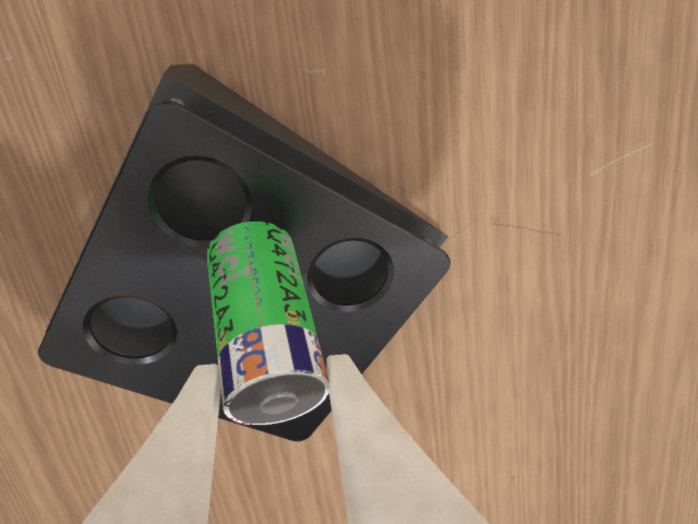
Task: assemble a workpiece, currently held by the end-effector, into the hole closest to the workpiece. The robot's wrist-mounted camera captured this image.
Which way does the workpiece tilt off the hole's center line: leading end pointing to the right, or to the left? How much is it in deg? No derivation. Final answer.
11° left
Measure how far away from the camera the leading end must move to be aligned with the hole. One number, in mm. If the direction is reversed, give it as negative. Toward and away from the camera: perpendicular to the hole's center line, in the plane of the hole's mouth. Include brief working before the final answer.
Leading end at (250, 251), hole at (200, 204)
Gap along the axis ≈ 7.6 mm
Pushed straight in, it lands at (251, 239)
Its miss has a component of 27.6 px further from the camera
Scale that way ≈ 2.88 px/mm
Offset = 27.6 / 2.88 = 9.6 mm
So: -9.6
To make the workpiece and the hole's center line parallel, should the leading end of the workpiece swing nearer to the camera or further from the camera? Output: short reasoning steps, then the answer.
Leading end at (250, 251)
50 mm back along its center line: (278, 400)
If it were straight, that would be at (245, 365)
The difference has a component of 40.8 px further from the camera
At about 3.21 px/mm, that's 40.8 / 3.21 = 12.7 mm
Its rear end leans asin(12.7 / 50) = 15° that way, so its leading end points nearer to the camera
So: further
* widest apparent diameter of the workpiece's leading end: 86 px
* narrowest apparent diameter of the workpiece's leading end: 58 px
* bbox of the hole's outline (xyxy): [154, 162, 245, 242]
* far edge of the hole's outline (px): (196, 242)
